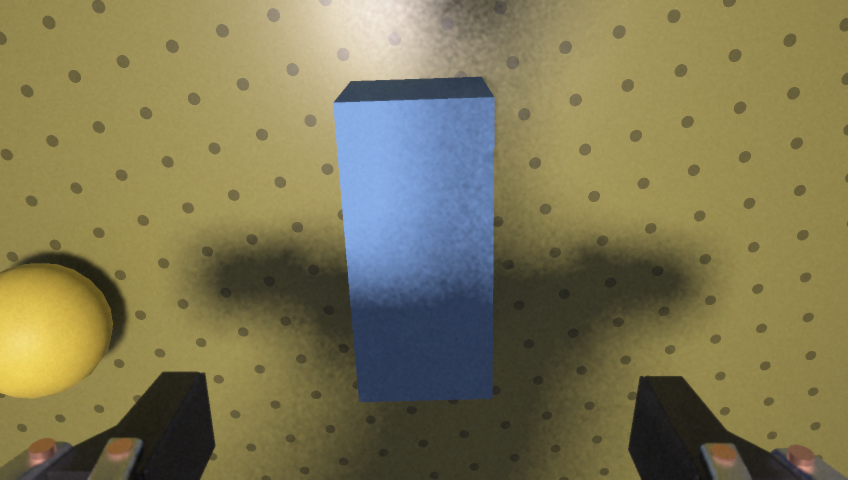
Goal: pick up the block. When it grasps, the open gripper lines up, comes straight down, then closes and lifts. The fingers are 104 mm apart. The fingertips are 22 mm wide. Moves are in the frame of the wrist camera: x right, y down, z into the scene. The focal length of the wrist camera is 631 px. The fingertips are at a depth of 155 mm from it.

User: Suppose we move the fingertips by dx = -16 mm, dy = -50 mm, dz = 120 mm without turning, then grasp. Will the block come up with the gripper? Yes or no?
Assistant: Yes

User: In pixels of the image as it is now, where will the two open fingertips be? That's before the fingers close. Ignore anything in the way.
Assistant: [267, 220] and [505, 222]

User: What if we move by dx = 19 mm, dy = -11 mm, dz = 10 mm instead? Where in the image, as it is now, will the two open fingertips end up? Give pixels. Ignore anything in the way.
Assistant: [294, 357] and [691, 361]

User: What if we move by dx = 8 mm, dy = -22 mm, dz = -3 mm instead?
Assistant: [238, 323] and [669, 327]

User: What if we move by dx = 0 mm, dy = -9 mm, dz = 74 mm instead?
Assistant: [279, 330] and [565, 332]

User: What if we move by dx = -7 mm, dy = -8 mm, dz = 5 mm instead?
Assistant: [190, 373] and [600, 376]
